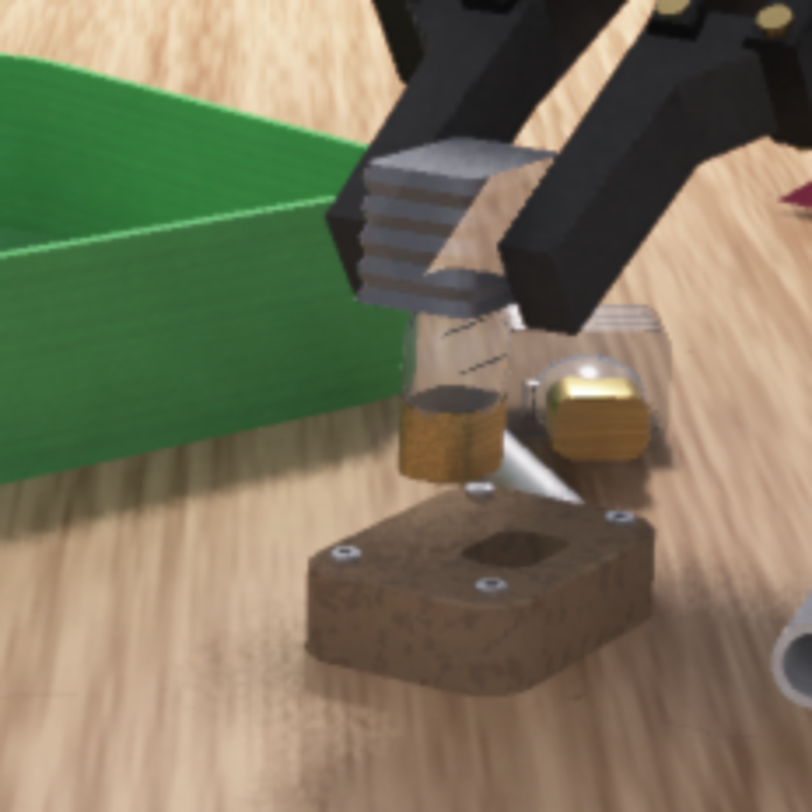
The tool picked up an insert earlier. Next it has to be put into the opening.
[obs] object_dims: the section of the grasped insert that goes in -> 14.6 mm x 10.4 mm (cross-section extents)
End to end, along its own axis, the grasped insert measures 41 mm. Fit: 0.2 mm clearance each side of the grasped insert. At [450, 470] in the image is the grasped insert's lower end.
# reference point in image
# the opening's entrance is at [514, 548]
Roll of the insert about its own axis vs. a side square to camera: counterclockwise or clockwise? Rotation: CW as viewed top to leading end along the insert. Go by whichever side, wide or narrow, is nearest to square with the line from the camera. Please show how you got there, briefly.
Across its leading end, its midline runs from [416, 464] to [483, 476]
Square to the camera, that would run from [412, 468] to [488, 472]
So it's rolled about 28° clockwise
Answer: clockwise
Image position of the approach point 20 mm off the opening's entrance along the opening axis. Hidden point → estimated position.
[520, 401]
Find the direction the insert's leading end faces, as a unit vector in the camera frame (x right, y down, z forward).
[-0.06, 0.98, 0.17]
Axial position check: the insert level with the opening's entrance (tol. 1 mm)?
no
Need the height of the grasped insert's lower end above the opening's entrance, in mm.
11.0 mm
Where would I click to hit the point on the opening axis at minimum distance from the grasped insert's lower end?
[517, 467]
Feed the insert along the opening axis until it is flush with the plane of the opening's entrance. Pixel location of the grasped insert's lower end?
[447, 551]
